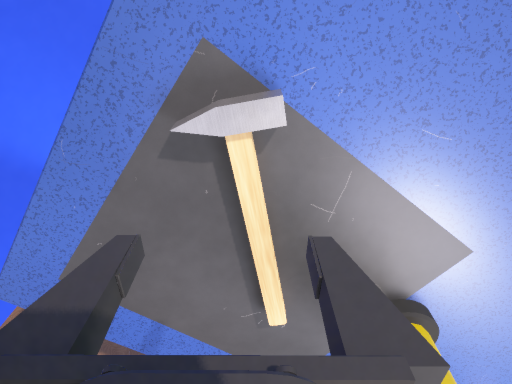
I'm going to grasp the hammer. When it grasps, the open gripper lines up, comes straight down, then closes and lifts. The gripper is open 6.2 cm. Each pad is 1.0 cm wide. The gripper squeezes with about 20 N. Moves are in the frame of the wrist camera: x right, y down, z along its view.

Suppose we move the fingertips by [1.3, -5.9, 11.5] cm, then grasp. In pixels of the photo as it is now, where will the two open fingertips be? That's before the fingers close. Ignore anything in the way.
[216, 140] and [298, 141]

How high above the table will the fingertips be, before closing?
1.1 cm

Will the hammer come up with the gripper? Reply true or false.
true

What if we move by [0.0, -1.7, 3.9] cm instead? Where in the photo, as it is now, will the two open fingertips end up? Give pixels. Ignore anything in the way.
[171, 198] and [294, 199]

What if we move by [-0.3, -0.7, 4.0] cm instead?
[167, 217] and [288, 218]
